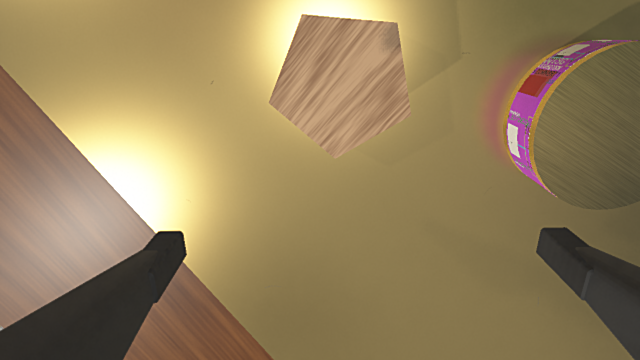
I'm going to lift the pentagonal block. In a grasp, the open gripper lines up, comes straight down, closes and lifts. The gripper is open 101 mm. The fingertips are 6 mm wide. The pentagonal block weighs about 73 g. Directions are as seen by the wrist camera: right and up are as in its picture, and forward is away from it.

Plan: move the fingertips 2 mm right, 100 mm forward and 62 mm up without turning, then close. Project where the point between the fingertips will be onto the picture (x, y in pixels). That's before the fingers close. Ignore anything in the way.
(345, 99)

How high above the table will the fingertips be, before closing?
10 mm

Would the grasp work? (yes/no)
yes
